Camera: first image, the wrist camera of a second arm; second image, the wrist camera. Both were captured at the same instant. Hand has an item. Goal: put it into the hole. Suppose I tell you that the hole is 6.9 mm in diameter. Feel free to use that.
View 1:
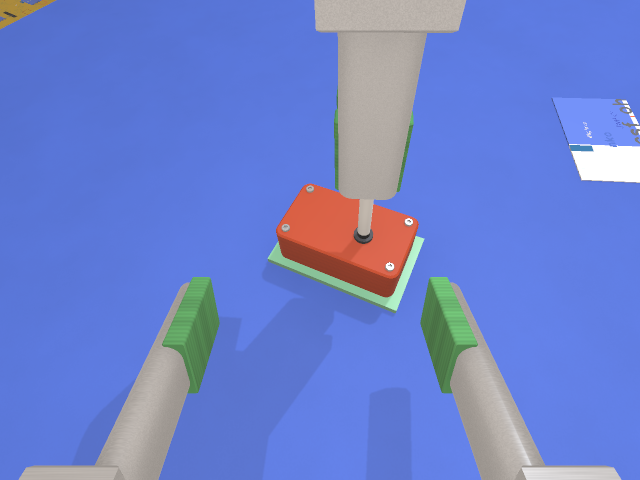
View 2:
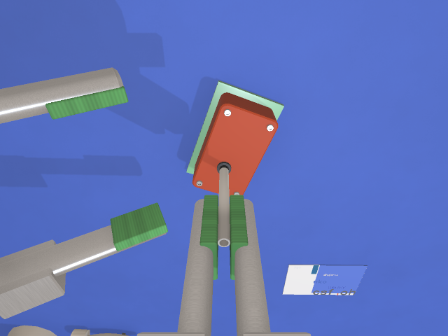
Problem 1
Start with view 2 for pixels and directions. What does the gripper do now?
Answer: It's lined up and straight, so guide it straight in.
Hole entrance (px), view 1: (363, 233)
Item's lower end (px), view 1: (363, 230)
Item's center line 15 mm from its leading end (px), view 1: (365, 213)
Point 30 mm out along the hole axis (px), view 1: (366, 197)
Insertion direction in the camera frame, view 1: [0.04, 0.54, 0.84]
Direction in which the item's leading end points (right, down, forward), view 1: [0.04, 0.54, 0.84]
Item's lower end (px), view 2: (224, 171)
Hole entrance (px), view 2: (224, 169)
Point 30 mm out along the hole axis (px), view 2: (224, 195)
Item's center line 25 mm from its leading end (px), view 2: (224, 193)
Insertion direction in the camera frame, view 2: [0.00, -0.54, 0.84]
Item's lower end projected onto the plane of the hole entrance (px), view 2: (224, 169)
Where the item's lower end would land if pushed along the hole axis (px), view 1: (363, 233)
